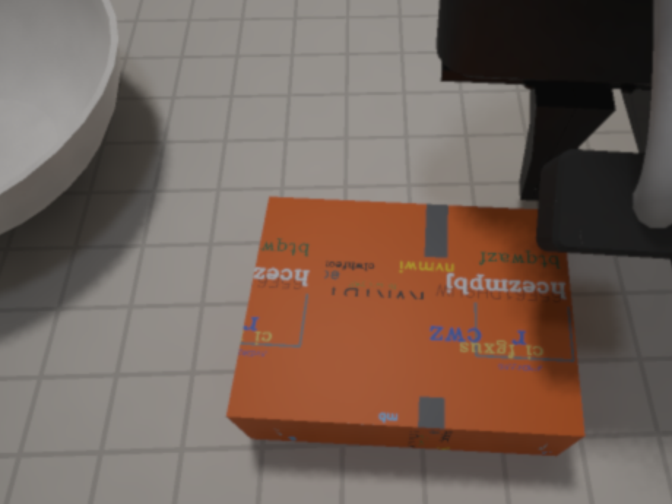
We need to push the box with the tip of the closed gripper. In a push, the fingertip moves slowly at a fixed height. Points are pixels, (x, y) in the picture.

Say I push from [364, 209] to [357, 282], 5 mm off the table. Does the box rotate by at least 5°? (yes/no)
yes
